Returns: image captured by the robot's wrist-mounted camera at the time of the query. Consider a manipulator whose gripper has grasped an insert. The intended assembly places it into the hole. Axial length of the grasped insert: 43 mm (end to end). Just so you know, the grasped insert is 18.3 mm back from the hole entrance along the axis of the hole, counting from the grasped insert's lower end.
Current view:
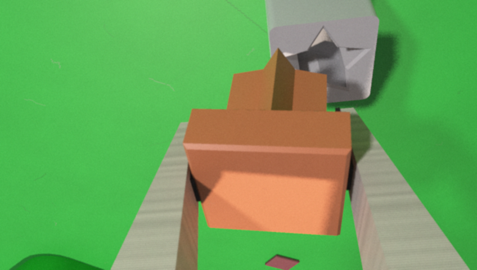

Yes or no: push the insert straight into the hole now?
No. Swing the insert's tail end 9° right, pivoting on its leading end. Shift the insert 16 mm right and 11 mm away from the camera. Then guide it straight in.
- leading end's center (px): [279, 85]
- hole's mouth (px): [322, 65]
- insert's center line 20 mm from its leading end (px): [275, 131]
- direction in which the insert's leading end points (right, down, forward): [0.13, -0.76, 0.64]
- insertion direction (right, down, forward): [-0.02, -0.75, 0.66]
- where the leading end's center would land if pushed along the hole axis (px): [275, 50]
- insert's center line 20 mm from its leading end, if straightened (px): [285, 130]
